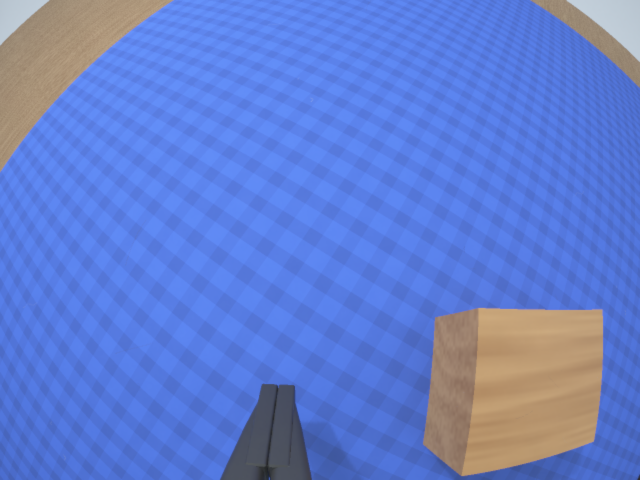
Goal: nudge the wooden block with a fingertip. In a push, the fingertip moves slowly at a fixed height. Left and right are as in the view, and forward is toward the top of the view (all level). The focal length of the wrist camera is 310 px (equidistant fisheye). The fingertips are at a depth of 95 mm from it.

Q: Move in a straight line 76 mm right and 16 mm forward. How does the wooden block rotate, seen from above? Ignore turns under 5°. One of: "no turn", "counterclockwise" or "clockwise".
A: clockwise

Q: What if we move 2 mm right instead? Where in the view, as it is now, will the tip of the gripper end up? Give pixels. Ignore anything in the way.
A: [284, 393]

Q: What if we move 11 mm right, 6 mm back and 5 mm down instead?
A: [312, 406]
